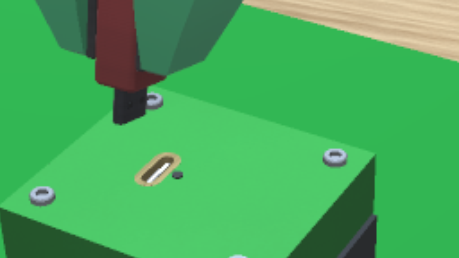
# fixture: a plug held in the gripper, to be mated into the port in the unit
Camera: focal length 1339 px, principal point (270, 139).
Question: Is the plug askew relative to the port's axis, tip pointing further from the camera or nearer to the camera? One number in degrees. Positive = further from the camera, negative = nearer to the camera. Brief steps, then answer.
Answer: Tip at (129, 118)
10 mm back along its center line: (132, 64)
If it were straight, that would be at (125, 70)
The difference has a component of 7.1 px further from the camera
At about 3.03 px/mm, that's 7.1 / 3.03 = 2.3 mm
Its tail end leans asin(2.3 / 10) = 13° that way, so its tip points nearer to the camera
Answer: -13
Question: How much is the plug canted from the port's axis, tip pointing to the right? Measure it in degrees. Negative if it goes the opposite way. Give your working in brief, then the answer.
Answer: Tip at (129, 118)
10 mm back along its center line: (132, 64)
If it were straight, that would be at (125, 70)
The difference has a component of 7.2 px to the right
At about 5.85 px/mm, that's 7.2 / 5.85 = 1.2 mm
Its tail end leans asin(1.2 / 10) = 7° that way, so its tip points to the left
Answer: -7
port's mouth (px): (157, 169)
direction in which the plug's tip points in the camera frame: [-0.08, 0.93, 0.35]
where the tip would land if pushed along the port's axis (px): (133, 167)
